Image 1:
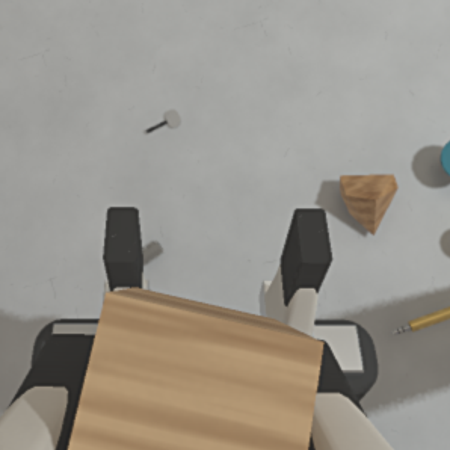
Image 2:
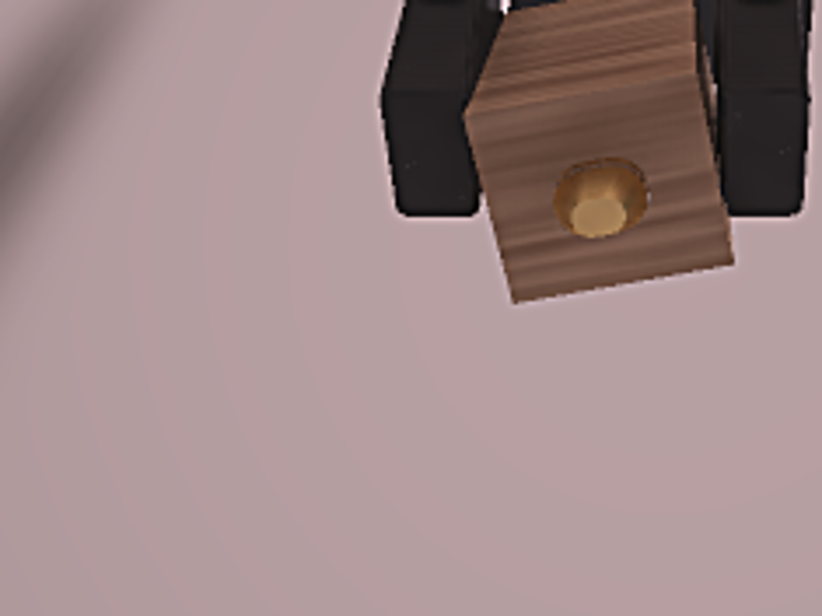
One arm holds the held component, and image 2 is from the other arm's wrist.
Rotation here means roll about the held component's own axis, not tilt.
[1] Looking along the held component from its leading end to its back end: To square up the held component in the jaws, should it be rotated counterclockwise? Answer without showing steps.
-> no
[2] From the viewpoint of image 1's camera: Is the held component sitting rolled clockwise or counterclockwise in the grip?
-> clockwise
